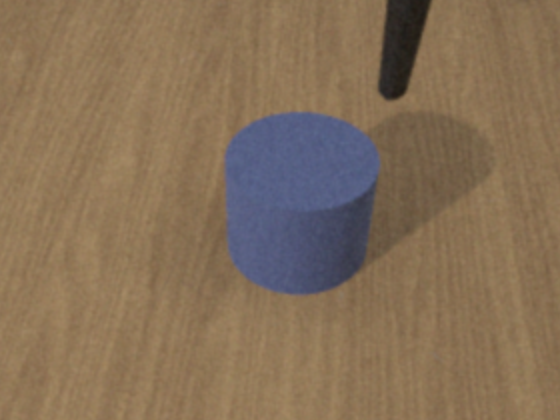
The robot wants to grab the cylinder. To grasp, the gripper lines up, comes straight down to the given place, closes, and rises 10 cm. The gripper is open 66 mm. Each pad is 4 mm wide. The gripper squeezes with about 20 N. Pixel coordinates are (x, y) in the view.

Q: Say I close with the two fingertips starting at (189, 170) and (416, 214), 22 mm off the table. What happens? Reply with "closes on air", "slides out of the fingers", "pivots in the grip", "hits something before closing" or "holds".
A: holds
